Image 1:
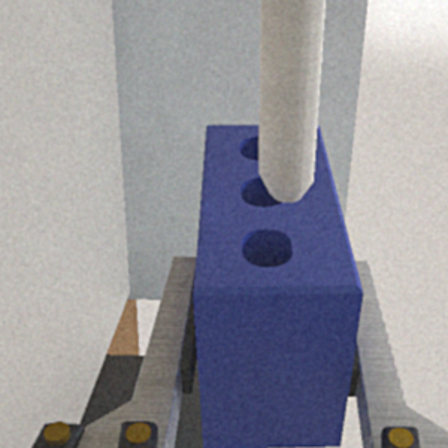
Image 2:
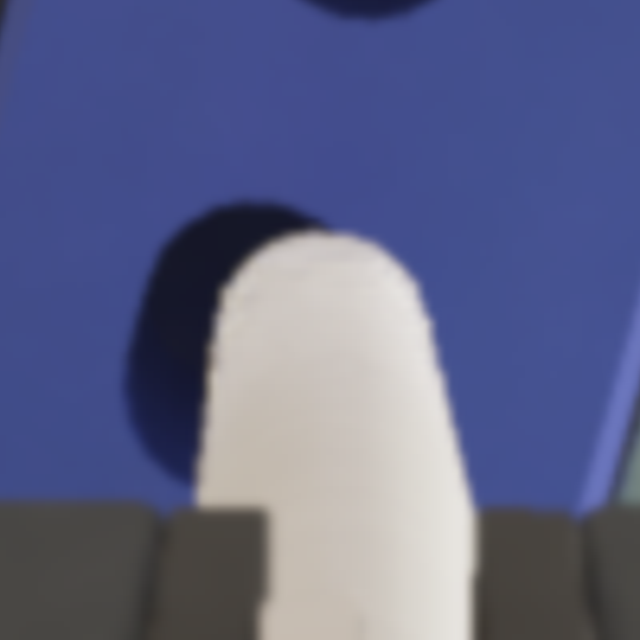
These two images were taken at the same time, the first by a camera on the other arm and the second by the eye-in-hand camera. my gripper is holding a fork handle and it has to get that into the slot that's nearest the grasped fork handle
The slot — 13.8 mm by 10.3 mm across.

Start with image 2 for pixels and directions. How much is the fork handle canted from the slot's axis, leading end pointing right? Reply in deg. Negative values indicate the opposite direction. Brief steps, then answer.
Leading end at (326, 368)
50 mm back along its center line: (337, 535)
If it were straight, that would be at (328, 580)
The difference has a component of 9.3 px right
At about 28.97 px/mm, that's 9.3 / 28.97 = 0.3 mm
Its tail end leans asin(0.3 / 50) = 0° that way
Answer: 0

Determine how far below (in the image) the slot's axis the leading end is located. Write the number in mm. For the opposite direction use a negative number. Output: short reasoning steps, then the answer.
Leading end at (326, 368), slot at (244, 349)
Gap along the axis ≈ 11.6 mm
Pushed straight in, it lands at (326, 330)
Its miss has a component of 19.0 px up in the image
Scale that way ≈ 21.7 px/mm
Offset = 19.0 / 21.7 = 0.9 mm
Answer: -0.9

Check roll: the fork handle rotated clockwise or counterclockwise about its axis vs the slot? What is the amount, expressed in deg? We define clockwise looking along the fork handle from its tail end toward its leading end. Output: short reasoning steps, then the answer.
Across its leading end, its midline runs from (265, 376) to (387, 359)
Matched to the slot, that would run from (267, 351) to (385, 384)
So it's rolled about 24° counterclockwise
Answer: Counterclockwise, 24°

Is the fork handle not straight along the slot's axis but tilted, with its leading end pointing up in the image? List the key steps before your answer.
Leading end at (326, 368)
50 mm back along its center line: (337, 535)
If it were straight, that would be at (328, 580)
The difference has a component of 44.6 px up in the image
At about 28.5 px/mm, that's 44.6 / 28.5 = 1.6 mm
Its tail end leans asin(1.6 / 50) = 2° that way, so its leading end points down in the image
Answer: No
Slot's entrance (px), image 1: (267, 247)
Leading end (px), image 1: (285, 193)
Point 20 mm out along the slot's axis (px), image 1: (269, 159)
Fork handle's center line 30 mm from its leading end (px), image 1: (291, 35)
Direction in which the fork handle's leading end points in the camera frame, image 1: [-0.02, 0.81, 0.59]
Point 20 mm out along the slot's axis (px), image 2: (237, 417)
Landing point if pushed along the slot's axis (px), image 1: (282, 242)

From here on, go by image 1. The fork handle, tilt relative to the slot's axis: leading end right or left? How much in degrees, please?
0°

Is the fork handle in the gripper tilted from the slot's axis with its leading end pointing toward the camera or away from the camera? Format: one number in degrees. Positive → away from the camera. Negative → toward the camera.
-2

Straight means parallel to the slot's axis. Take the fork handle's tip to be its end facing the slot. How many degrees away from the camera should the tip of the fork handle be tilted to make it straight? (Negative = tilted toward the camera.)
2°
